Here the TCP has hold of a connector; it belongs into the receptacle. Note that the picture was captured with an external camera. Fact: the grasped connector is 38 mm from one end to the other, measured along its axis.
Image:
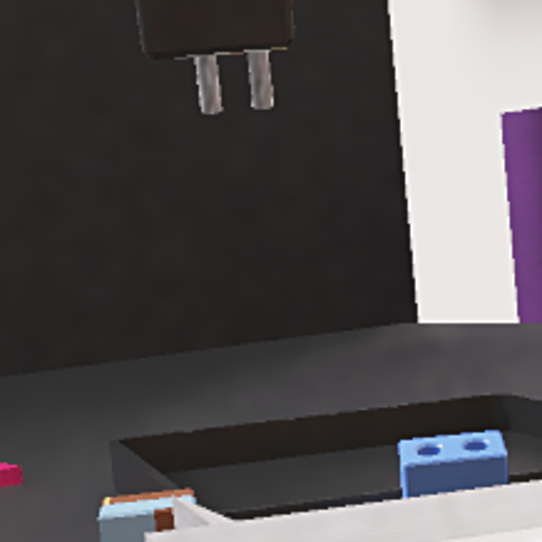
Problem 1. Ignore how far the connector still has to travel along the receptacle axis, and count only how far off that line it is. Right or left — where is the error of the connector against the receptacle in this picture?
Left
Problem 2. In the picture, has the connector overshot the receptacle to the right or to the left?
It has overshot to the left.
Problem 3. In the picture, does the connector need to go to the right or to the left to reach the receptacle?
It needs to go to the right.
